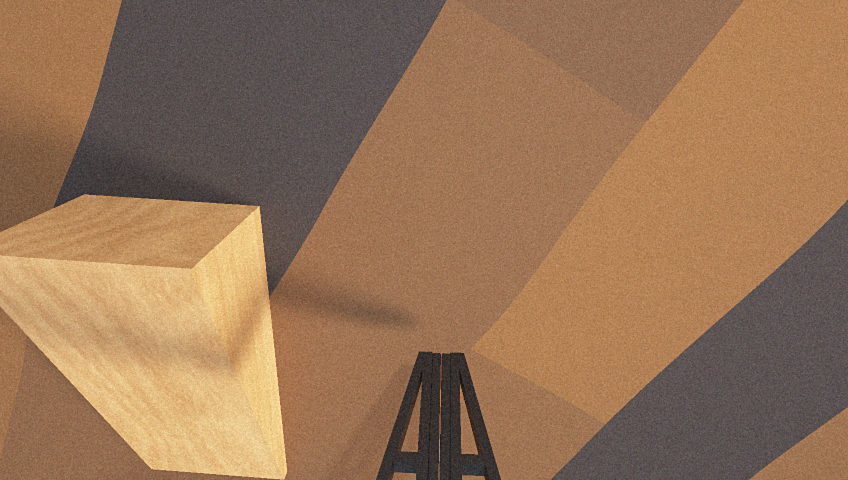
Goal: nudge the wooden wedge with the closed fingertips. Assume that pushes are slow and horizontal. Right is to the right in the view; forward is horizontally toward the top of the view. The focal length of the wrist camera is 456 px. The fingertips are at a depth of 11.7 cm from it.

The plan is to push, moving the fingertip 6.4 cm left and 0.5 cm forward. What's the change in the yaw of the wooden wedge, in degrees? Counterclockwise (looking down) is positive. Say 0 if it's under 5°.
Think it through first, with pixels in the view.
The push goes from [441, 357] to [194, 333].
In the view, it goes mostly left.
The center of mass is at [171, 340]. Projected to the push's height, it's at [177, 333].
The push's line passes through the center of mass.
Pushing left, through the center of mass, slides it with almost no turn.
Answer: 0
